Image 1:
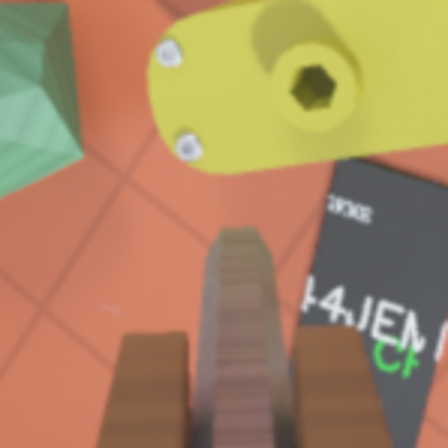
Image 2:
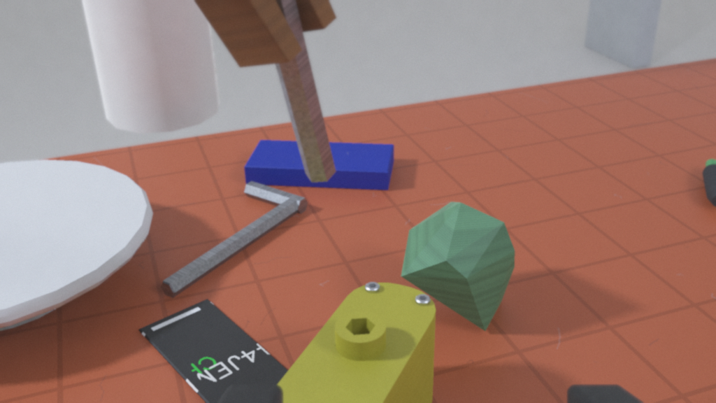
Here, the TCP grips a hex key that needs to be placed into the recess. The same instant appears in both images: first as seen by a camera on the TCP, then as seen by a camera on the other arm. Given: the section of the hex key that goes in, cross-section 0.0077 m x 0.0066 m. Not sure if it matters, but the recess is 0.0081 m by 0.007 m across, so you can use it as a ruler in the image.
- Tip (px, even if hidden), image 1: [238, 255]
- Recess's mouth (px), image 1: [312, 87]
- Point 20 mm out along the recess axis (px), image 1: [278, 118]
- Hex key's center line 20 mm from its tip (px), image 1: [240, 323]
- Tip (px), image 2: [321, 173]
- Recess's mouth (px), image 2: [360, 326]
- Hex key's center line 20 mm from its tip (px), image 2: [304, 110]
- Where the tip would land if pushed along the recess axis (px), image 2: [327, 317]
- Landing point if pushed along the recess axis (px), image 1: [325, 149]
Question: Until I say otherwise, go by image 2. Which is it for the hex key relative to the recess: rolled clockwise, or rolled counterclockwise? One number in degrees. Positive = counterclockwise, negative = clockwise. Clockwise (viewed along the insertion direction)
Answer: -11
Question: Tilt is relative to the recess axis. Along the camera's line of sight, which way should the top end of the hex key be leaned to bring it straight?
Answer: Away from the camera
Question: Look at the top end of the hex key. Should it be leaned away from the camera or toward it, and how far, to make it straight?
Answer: Away from the camera, 17 degrees
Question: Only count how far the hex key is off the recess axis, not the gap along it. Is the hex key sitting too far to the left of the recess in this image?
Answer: Yes
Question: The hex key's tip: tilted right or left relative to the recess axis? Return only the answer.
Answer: Right
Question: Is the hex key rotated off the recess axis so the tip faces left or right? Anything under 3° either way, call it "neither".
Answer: Right
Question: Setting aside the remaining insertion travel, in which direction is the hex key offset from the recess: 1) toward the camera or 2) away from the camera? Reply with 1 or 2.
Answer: 2
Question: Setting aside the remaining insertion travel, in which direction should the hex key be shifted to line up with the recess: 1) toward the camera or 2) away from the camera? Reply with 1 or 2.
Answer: 1
